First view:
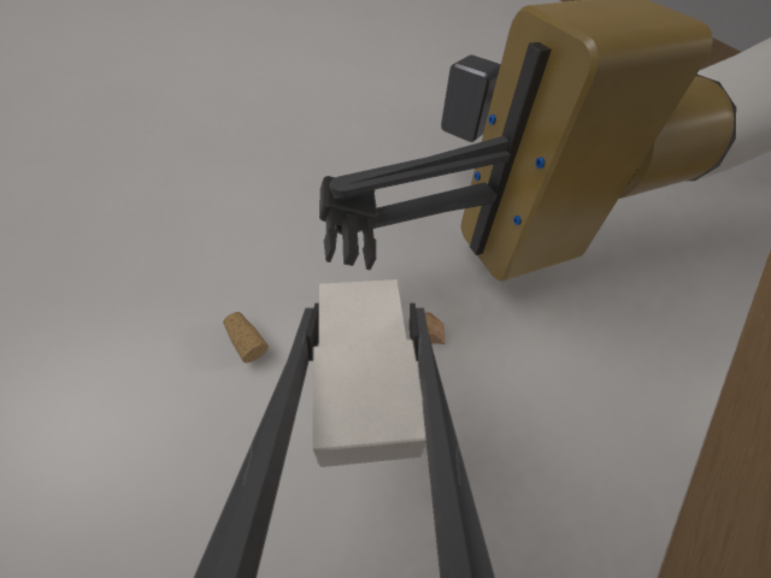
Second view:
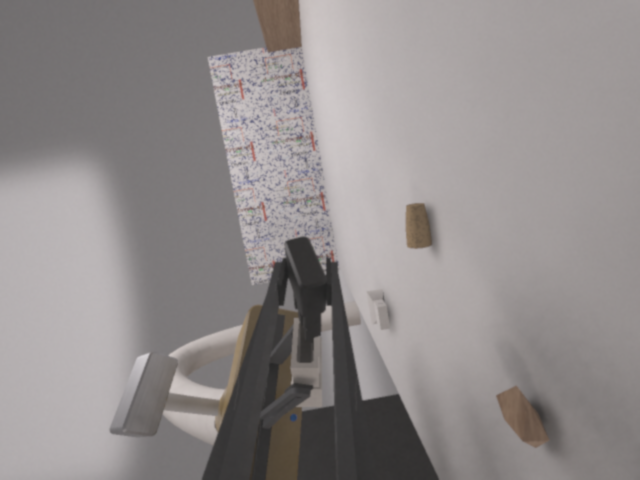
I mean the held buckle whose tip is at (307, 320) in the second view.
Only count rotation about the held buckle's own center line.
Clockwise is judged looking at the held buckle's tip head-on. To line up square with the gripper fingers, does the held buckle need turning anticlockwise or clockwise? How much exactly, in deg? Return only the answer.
anticlockwise, 20°
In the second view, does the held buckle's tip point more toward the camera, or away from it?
away
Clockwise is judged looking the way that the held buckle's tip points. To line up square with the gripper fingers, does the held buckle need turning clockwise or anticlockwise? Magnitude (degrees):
clockwise, 20°
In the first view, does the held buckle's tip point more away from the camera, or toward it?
toward
